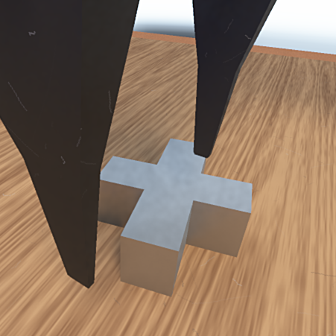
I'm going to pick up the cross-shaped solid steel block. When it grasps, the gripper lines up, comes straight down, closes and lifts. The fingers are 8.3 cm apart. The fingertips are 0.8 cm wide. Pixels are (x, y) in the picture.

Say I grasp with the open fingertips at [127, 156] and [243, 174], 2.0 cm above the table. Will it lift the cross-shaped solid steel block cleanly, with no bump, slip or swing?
No.
